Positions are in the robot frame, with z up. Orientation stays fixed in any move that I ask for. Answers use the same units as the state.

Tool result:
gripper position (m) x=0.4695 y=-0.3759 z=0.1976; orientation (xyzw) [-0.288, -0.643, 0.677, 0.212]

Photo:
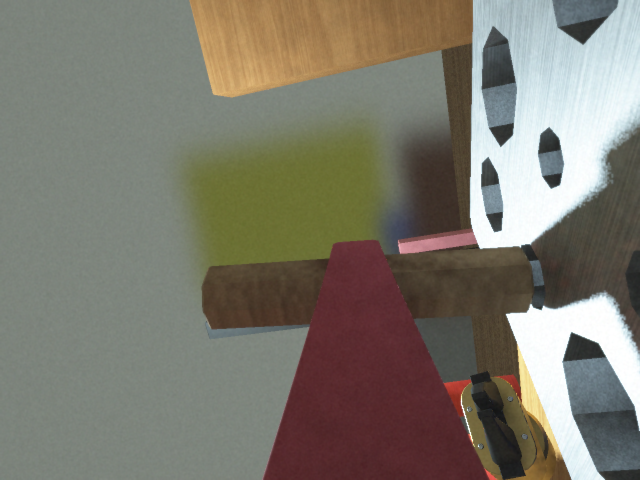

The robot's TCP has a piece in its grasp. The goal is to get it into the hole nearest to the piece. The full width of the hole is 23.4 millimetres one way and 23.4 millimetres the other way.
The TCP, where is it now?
x=0.4695 y=-0.3759 z=0.1976
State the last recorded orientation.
[-0.288, -0.643, 0.677, 0.212]
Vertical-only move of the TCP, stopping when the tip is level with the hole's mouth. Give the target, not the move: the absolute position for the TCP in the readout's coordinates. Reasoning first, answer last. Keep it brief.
Now at x=0.4695 y=-0.3759 z=0.1976
Move by x=0.0000 y=0.0000 z=-0.0051
x: 0.4695 + 0.0000 = 0.4695
y: -0.3759 + 0.0000 = -0.3759
z: 0.1976 - 0.0051 = 0.1925
Answer: x=0.4695 y=-0.3759 z=0.1925
